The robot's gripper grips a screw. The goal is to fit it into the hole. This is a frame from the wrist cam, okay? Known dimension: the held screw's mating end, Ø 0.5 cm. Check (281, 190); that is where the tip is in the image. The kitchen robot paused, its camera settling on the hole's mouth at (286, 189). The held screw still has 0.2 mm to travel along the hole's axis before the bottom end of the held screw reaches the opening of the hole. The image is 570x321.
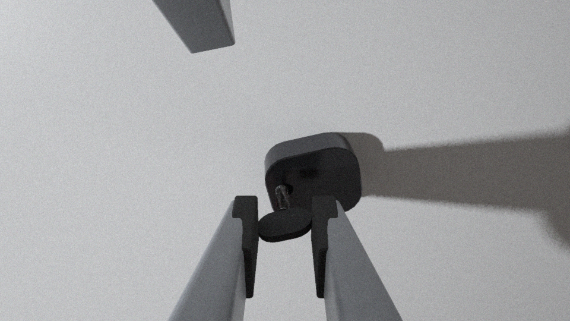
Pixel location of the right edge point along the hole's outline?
(293, 188)
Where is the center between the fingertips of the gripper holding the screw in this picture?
(285, 217)
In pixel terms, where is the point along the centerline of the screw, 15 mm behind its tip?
(283, 212)
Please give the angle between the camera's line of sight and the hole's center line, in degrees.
33.1
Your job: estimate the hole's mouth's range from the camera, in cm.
15.5 cm
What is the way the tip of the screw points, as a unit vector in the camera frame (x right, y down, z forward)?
[-0.06, -0.48, 0.88]
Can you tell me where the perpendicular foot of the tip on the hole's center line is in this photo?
(286, 189)
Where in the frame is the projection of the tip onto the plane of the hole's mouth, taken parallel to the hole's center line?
(281, 189)
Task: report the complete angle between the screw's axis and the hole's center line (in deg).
0.0
